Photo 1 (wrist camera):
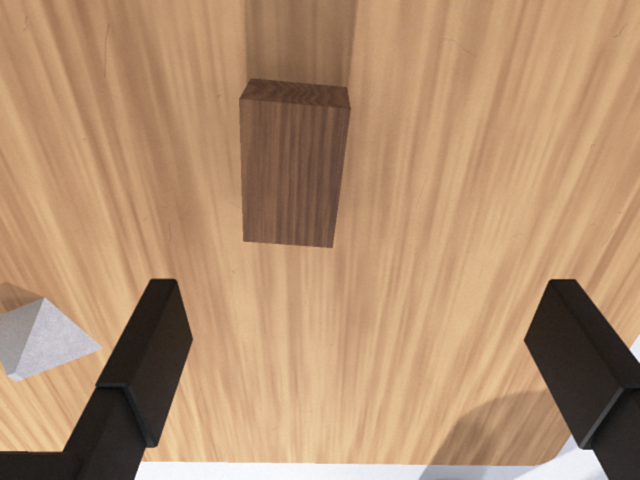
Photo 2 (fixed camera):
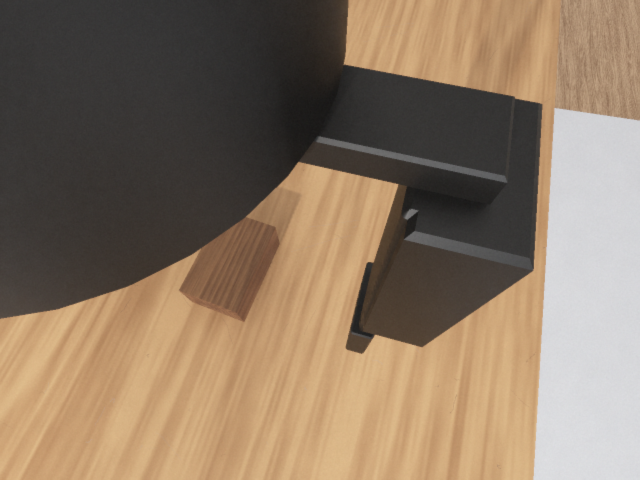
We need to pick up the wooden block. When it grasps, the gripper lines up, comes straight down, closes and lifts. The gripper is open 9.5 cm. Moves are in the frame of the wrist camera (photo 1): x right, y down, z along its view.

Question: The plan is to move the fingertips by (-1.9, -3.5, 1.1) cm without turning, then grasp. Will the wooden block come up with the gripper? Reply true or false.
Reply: false

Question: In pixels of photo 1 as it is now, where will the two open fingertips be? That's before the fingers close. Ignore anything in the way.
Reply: (134, 186) and (451, 186)

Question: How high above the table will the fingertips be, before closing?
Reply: 2.7 cm

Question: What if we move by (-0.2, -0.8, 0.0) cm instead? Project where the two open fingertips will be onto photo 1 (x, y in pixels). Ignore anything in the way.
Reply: (179, 280) and (527, 281)

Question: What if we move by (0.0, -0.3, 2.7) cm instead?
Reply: (212, 288) and (492, 289)

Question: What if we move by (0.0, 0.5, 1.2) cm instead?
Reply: (198, 321) and (514, 322)

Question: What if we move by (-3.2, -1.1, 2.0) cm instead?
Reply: (107, 265) and (403, 265)
